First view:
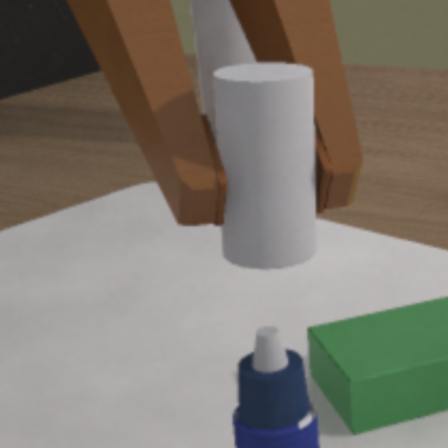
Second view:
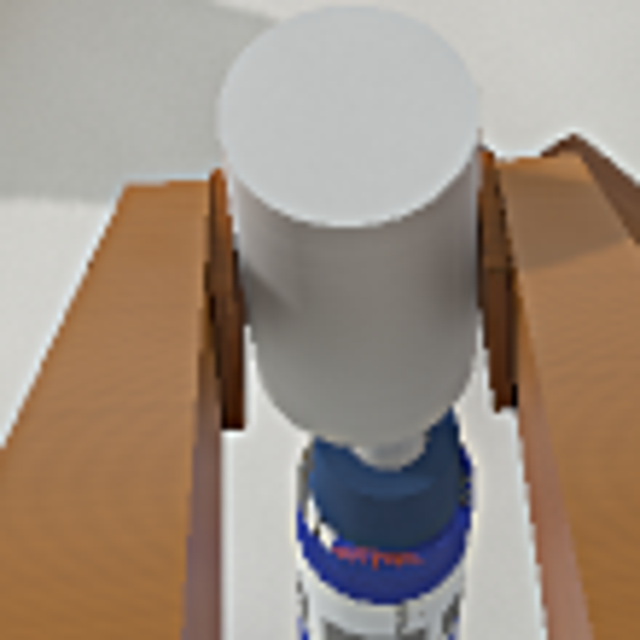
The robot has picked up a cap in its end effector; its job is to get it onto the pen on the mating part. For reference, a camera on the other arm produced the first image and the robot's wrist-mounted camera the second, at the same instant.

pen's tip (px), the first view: (267, 331)
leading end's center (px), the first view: (269, 252)
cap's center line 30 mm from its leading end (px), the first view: (264, 103)
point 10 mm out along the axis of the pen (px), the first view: (263, 285)
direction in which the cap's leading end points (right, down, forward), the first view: [0.01, 0.96, 0.29]
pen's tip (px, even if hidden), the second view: (389, 398)
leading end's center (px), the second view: (365, 347)
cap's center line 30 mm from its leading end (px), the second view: (351, 158)
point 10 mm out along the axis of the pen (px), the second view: (392, 346)
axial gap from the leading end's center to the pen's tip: 15 mm
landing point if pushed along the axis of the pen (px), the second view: (362, 427)
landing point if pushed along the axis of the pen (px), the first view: (276, 322)
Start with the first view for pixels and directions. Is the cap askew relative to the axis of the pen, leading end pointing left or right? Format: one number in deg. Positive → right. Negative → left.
-3
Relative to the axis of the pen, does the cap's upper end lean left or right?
right
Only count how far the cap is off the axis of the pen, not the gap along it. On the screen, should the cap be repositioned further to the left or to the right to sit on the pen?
It should be repositioned further to the left.
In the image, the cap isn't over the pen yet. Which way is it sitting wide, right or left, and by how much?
Right, 2 mm
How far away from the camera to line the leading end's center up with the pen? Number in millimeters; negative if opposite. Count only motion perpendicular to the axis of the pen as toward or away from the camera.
-3
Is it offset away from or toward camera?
Away
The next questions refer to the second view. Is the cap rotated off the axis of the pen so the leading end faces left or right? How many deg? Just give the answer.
right, 3°
